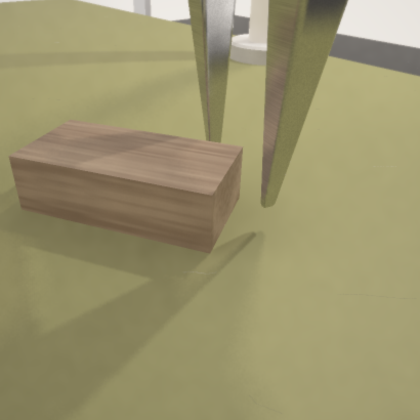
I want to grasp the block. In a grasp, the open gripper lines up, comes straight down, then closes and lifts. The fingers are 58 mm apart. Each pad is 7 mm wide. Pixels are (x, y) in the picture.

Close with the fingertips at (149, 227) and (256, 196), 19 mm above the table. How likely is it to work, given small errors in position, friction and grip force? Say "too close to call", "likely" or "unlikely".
unlikely
